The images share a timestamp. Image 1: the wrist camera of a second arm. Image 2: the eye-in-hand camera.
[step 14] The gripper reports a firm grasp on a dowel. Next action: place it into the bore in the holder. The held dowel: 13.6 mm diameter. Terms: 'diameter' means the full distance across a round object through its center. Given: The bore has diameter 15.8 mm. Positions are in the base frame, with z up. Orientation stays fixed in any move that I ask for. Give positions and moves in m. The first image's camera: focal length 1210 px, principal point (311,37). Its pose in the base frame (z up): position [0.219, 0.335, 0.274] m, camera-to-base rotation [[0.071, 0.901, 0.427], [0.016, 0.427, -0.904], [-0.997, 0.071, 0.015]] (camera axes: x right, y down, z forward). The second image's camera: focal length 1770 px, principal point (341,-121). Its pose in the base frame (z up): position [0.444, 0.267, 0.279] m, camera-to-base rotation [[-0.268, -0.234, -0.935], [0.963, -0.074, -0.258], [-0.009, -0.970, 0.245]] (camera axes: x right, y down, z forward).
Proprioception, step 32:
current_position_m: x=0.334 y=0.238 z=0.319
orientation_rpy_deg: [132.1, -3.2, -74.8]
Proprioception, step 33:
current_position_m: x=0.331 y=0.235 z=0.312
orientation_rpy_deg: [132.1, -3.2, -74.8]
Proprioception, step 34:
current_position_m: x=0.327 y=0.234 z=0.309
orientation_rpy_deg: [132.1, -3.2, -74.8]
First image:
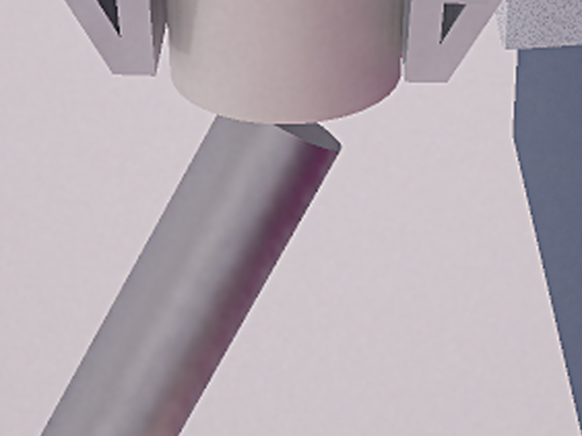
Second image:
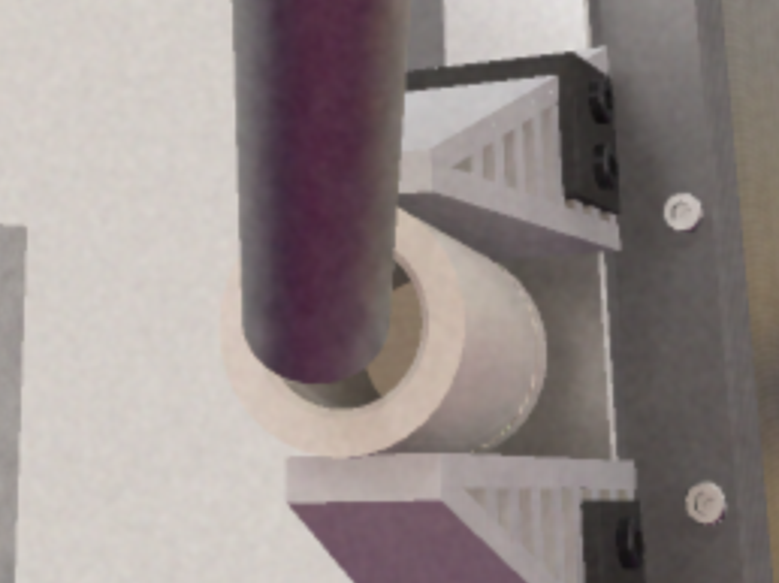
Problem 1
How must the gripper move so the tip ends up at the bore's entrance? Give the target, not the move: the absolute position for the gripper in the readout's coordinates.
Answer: x=0.321 y=0.235 z=0.309

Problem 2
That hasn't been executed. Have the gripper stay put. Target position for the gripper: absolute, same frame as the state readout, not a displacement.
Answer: x=0.327 y=0.234 z=0.309

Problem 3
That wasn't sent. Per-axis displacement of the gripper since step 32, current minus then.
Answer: x=-0.007 y=-0.004 z=-0.010
